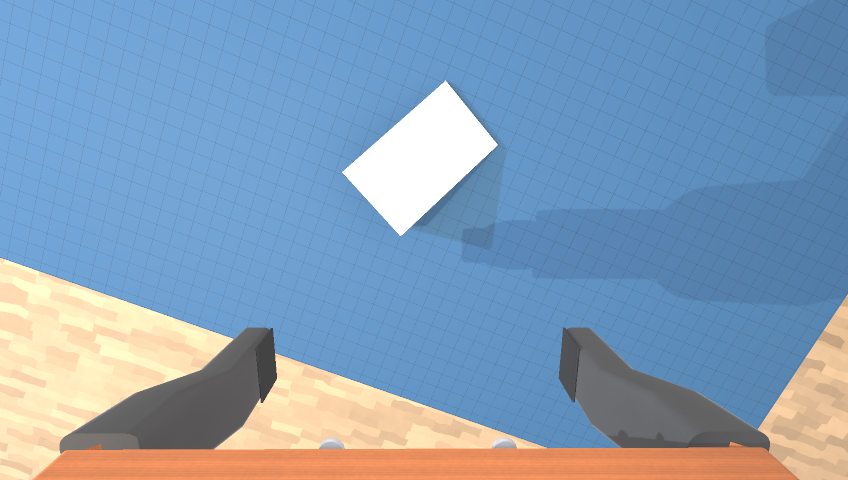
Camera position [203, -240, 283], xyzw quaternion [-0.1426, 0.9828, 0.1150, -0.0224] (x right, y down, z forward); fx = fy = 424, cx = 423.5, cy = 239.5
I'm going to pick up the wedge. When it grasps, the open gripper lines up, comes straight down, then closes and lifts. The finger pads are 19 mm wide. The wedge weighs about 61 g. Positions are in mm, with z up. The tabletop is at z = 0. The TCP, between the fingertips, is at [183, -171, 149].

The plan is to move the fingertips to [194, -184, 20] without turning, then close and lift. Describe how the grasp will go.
It slips out as the fingers close.
